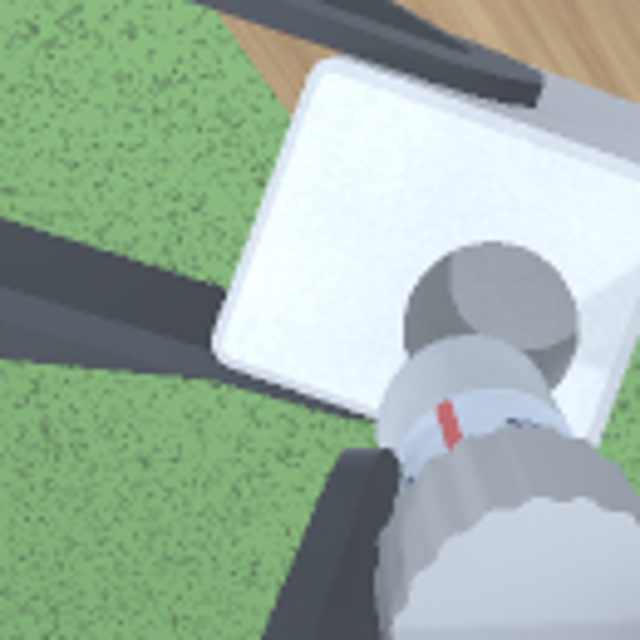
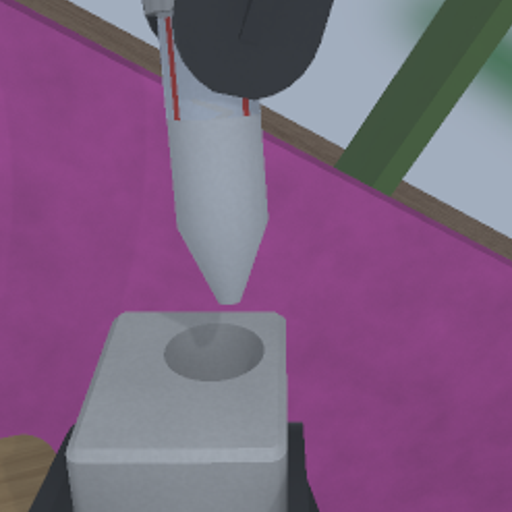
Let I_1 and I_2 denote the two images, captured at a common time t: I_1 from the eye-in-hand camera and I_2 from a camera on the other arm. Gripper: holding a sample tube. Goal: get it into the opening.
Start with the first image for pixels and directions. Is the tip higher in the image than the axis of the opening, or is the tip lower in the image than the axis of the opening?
lower
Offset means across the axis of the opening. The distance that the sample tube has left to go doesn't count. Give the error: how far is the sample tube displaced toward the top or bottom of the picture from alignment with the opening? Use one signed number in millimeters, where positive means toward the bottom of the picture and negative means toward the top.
+2.2 mm
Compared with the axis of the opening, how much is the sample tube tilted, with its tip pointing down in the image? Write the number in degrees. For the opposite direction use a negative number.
-1
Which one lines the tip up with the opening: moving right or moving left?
right
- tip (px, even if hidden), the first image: [451, 381]
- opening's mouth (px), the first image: [491, 329]
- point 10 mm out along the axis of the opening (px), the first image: [474, 355]
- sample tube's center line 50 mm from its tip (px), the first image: [524, 590]
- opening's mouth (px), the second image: [214, 350]
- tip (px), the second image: [229, 301]
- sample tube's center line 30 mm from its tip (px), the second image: [213, 109]
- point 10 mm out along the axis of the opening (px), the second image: [212, 297]
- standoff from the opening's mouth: 0.0101 m
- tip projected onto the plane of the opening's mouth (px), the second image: [231, 354]
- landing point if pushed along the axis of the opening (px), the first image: [469, 353]
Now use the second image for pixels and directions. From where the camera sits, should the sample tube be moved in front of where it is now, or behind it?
behind
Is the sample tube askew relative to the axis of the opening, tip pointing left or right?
right
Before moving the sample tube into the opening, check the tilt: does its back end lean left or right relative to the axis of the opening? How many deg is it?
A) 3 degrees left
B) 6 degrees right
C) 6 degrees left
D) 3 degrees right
A
